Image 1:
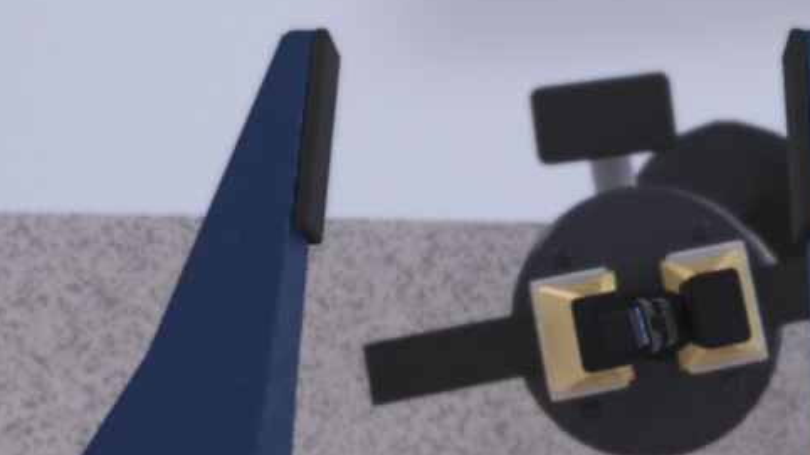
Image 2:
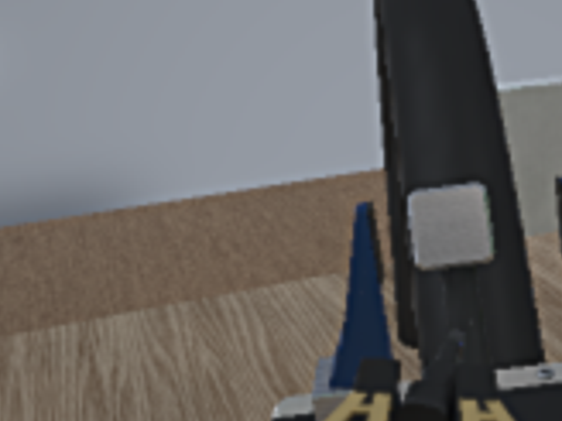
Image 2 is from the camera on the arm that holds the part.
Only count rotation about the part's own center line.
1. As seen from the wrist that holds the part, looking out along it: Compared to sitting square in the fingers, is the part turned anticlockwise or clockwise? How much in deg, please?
clockwise, 4°

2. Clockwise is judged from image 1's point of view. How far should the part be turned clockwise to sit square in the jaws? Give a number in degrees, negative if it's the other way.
4
